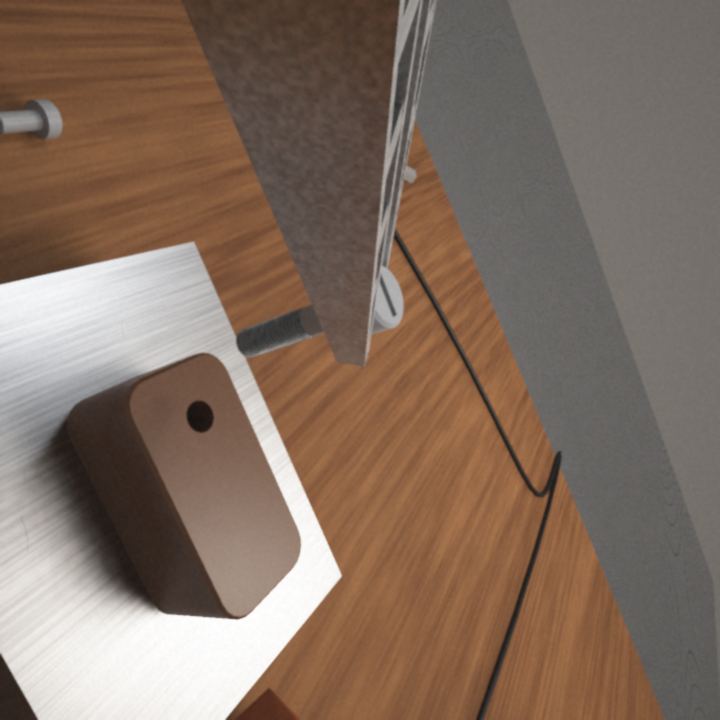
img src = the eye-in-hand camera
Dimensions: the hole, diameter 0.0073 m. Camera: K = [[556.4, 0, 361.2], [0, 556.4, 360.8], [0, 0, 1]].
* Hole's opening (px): [200, 416]
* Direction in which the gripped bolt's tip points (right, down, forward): [-0.79, 0.22, 0.58]
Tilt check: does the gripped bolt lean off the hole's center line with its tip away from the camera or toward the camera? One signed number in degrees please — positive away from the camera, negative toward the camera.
0
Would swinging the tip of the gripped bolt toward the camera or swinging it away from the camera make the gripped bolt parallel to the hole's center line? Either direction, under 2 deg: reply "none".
none
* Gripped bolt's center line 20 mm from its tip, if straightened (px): [318, 317]
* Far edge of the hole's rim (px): [212, 411]
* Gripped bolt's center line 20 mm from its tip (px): [319, 318]
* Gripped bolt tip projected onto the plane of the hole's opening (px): [188, 364]
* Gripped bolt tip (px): [246, 343]
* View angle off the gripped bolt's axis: 44 deg
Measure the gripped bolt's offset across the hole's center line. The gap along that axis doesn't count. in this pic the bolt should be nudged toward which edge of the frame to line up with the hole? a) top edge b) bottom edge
b
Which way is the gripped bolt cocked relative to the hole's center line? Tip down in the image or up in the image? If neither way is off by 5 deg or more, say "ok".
ok
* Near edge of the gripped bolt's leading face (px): [236, 346]
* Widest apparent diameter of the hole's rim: 33 px
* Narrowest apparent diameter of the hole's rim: 27 px
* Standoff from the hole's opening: 19.5 mm
